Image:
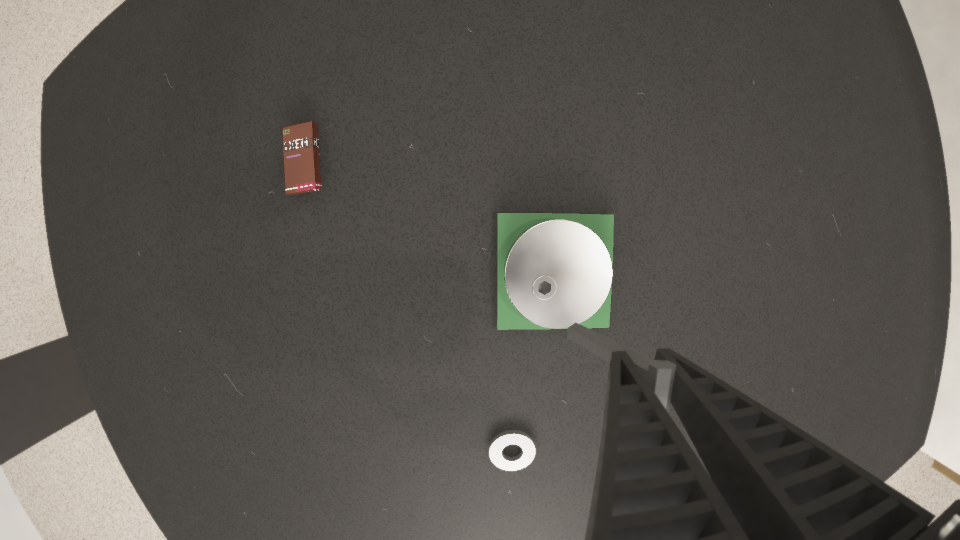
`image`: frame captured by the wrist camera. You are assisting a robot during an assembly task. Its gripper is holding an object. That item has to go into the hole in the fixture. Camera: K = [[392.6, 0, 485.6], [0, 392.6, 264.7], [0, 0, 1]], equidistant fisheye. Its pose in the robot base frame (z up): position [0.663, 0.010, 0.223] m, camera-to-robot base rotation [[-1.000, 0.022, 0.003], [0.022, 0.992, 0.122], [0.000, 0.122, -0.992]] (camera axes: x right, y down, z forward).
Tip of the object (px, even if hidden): (574,331)
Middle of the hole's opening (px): (544,287)
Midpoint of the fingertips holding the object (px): (639,360)
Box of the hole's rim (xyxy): [538, 281, 550, 294]
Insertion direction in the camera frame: [0.00, -0.12, 0.99]
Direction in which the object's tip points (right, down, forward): [-0.28, -0.11, 0.95]
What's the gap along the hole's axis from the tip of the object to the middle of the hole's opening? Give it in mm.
Hard to tell from nearly end-on: probably 65 to 87 mm. A look from the side would help.
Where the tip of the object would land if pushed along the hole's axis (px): (545,293)
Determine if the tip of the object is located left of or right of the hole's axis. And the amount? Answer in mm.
Right, 0.5 mm
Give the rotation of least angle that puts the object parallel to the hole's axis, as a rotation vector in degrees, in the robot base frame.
[0, 16, 0]
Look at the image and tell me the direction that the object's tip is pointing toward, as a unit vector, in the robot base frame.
[0.28, 0.00, -0.96]
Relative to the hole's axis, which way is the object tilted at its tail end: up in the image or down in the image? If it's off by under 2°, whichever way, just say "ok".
ok
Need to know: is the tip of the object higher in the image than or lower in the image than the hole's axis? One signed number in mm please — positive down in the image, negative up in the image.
3.0
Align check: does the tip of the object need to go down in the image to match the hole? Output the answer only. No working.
No
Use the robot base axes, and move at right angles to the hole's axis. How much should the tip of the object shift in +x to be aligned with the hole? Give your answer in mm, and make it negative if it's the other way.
0.4
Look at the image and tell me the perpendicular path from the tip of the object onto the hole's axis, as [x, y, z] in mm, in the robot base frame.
[0.4, -3.1, 0.0]
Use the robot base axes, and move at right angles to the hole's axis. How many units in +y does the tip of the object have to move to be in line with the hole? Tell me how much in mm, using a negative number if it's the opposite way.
-3.1
